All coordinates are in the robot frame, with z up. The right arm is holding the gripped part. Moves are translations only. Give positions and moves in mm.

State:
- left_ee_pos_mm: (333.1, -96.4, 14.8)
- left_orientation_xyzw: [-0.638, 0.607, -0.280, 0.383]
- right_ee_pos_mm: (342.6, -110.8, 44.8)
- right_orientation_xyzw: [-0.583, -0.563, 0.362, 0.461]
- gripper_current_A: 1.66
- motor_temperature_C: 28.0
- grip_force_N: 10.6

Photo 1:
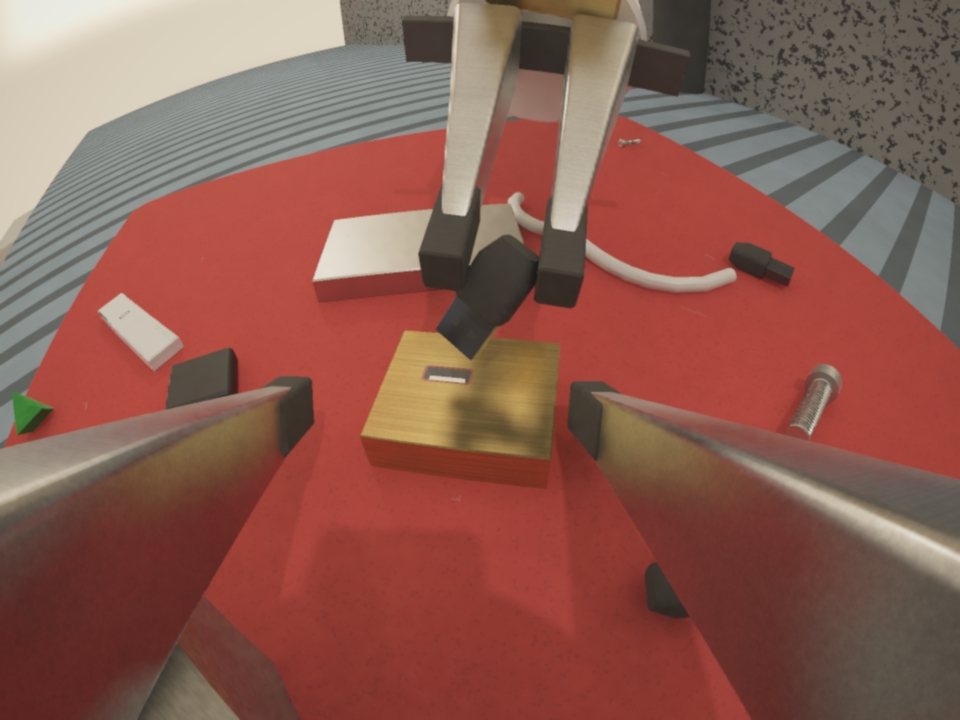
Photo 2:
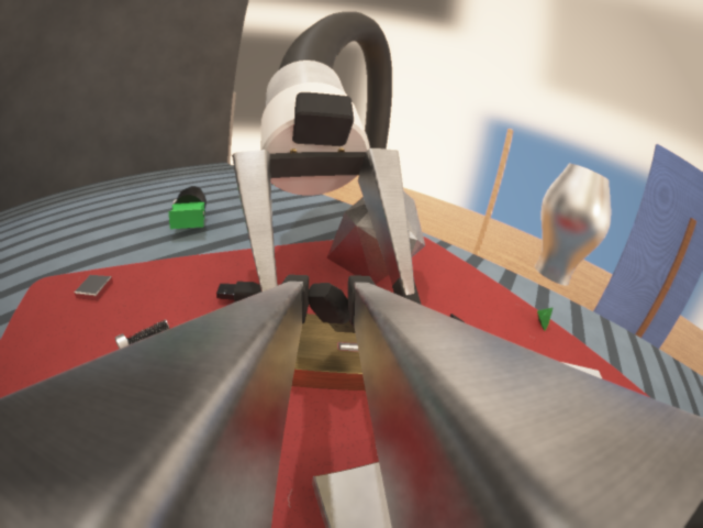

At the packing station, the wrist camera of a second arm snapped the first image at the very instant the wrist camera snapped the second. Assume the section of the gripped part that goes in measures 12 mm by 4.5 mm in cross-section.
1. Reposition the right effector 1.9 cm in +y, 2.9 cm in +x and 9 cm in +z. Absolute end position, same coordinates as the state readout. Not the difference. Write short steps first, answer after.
Now at (342.6, -110.8, 44.8)
Move by (29.0, 19.0, 90.0)
x: 342.6 + 29.0 = 371.6
y: -110.8 + 19.0 = -91.8
z: 44.8 + 90.0 = 134.8
So: (371.6, -91.8, 134.8)
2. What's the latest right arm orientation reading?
[-0.583, -0.563, 0.362, 0.461]
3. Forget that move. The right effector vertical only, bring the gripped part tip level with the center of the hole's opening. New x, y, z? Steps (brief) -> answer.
Now at (342.6, -110.8, 44.8)
Move by (0.0, 0.0, -11.7)
x: 342.6 + 0.0 = 342.6
y: -110.8 + 0.0 = -110.8
z: 44.8 - 11.7 = 33.1
So: (342.6, -110.8, 33.1)
